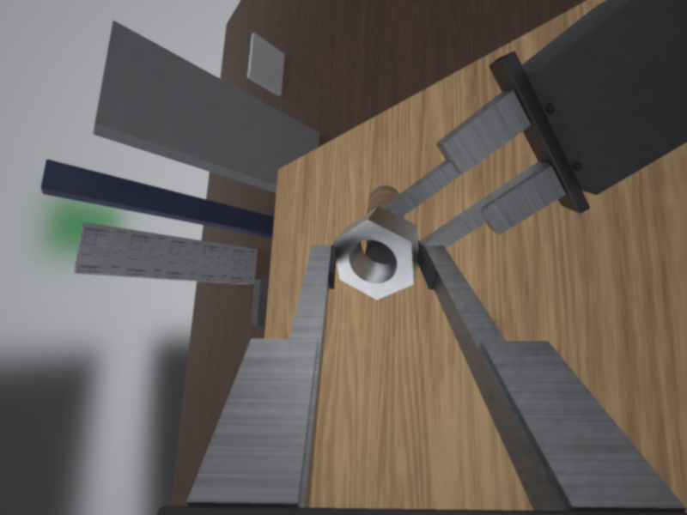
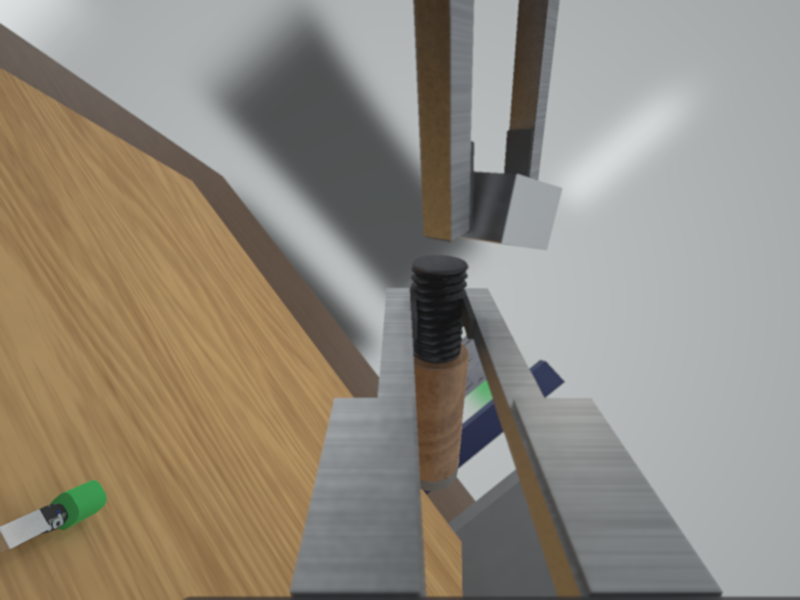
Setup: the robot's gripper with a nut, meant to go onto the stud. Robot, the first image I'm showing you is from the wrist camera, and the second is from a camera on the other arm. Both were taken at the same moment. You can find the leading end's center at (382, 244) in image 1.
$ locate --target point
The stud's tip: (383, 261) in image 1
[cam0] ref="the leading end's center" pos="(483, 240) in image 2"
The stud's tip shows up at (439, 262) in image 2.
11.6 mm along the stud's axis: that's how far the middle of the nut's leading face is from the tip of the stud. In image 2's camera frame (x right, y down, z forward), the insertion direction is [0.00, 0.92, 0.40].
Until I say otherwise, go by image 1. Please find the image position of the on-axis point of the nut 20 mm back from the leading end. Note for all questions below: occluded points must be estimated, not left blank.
(372, 262)

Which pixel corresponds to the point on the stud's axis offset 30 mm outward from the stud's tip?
(383, 290)

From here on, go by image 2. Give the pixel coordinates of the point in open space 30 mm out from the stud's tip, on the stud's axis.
(443, 185)

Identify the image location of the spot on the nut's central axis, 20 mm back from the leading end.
(494, 183)

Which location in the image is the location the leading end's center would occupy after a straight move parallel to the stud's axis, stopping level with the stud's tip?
(480, 269)

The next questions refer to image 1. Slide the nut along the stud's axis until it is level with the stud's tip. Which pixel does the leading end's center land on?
(382, 235)

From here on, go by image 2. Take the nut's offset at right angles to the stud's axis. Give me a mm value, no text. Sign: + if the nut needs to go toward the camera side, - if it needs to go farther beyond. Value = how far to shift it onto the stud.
-7

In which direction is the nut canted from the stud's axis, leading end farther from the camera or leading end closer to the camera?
closer

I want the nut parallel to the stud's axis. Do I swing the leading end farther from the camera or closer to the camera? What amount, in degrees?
farther, 11°

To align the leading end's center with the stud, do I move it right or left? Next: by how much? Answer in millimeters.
left, 16 mm

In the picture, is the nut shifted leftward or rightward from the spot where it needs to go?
It's shifted rightward.

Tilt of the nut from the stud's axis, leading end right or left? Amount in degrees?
left, 6°

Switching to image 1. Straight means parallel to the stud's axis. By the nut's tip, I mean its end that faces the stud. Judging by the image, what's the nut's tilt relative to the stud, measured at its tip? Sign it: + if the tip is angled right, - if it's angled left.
13°

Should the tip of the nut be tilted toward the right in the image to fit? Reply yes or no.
no

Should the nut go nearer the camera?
No
